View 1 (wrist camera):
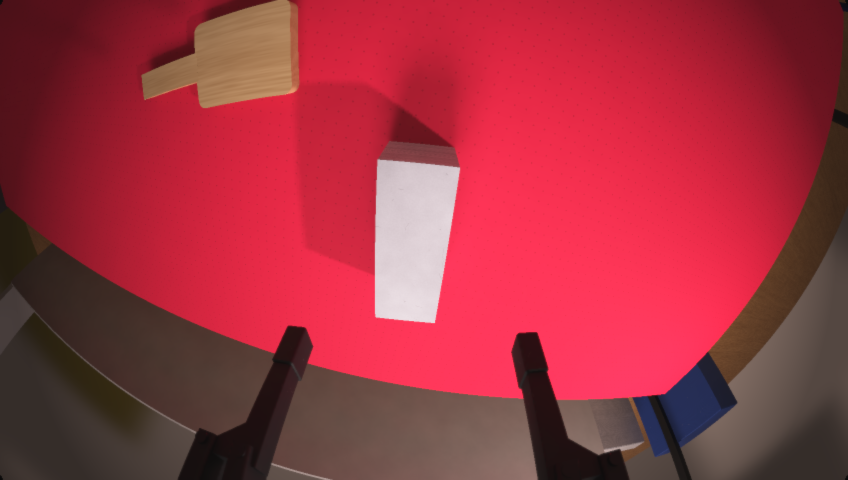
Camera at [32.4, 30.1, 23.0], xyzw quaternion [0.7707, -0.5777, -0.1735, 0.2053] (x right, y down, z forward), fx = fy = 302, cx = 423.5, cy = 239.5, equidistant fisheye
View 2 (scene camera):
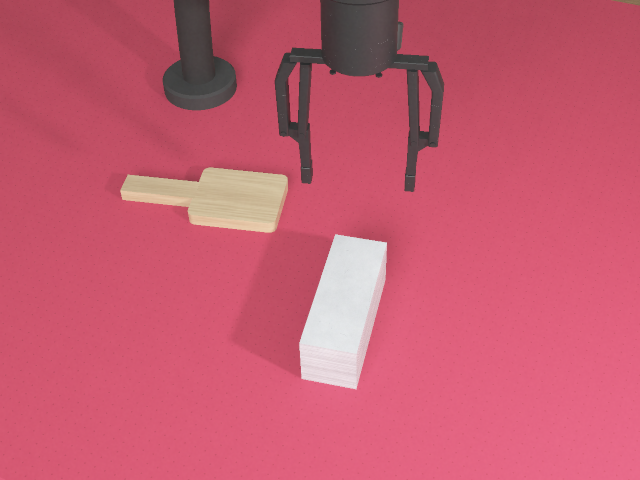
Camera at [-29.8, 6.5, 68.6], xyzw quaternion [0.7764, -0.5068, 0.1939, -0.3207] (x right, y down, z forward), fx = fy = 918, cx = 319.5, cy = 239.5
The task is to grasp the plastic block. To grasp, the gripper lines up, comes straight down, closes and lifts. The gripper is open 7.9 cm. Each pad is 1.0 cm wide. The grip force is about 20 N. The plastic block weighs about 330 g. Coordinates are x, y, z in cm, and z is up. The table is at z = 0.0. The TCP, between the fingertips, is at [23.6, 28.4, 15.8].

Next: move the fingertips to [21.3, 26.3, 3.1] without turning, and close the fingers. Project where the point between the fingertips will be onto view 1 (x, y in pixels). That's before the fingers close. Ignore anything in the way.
[440, 236]

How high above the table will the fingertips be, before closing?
3.1 cm

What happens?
A finger hits the plastic block on the way in.

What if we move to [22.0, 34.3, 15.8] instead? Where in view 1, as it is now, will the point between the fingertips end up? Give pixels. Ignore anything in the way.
[265, 330]

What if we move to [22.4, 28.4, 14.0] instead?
[405, 328]

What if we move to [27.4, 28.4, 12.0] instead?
[439, 210]

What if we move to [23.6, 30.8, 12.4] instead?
[364, 274]

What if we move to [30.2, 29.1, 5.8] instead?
[439, 118]

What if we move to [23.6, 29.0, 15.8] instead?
[394, 340]

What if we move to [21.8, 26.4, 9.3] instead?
[443, 282]

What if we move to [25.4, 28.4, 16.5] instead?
[421, 326]
